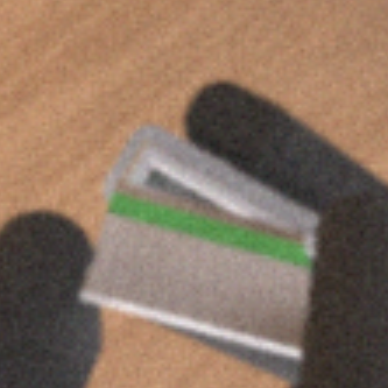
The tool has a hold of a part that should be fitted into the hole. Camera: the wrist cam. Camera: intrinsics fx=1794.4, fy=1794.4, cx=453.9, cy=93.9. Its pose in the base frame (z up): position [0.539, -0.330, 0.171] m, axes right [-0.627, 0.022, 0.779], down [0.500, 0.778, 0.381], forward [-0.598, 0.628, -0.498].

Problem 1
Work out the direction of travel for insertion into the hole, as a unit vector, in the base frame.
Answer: [-0.48, 0.68, -0.56]

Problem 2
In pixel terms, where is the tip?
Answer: [209, 210]

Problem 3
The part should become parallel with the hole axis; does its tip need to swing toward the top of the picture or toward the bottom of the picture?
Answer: down

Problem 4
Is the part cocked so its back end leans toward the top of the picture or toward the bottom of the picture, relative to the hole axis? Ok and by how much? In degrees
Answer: down, 13.7°

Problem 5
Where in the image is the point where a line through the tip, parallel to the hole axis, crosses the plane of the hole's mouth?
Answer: [211, 211]

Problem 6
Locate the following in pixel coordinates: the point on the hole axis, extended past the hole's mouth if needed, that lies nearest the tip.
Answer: [232, 220]

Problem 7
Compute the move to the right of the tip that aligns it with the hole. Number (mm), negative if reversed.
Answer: 1.6

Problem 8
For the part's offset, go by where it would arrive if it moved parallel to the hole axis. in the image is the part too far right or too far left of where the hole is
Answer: too far left

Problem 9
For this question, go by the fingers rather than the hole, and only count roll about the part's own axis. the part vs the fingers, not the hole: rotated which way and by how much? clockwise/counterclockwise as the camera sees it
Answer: clockwise, 20.6°

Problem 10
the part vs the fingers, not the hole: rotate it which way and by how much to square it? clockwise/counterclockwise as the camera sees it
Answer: counterclockwise, 20.6°

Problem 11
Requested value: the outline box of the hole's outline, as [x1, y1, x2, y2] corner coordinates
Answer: [143, 165, 319, 276]

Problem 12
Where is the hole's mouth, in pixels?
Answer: [232, 220]

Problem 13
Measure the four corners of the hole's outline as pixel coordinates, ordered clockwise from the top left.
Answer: [152, 165], [319, 260], [310, 276], [143, 180]

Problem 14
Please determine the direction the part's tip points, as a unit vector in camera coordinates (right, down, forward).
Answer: [-0.12, -0.16, 0.98]

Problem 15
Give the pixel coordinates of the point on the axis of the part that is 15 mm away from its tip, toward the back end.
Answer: [206, 262]

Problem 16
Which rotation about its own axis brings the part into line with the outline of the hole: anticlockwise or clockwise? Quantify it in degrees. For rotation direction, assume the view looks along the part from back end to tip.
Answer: clockwise, 13.5°

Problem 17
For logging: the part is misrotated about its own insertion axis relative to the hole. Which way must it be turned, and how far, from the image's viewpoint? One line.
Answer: clockwise 13.5 degrees

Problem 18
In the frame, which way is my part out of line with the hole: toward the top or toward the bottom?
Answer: top

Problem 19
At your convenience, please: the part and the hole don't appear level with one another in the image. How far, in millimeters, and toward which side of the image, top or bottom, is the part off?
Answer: Toward the top, 0.7 mm

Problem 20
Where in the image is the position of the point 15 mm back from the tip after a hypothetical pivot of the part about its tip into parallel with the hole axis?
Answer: [207, 207]

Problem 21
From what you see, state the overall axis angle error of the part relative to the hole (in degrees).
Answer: 13.7°
